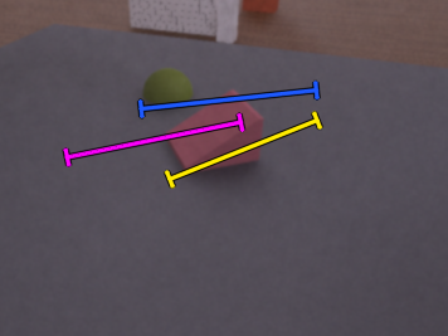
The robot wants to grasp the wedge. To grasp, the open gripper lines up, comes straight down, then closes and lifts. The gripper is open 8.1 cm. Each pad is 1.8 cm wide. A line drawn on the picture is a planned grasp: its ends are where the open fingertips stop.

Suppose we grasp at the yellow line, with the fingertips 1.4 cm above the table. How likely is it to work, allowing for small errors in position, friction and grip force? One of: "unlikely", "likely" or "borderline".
unlikely
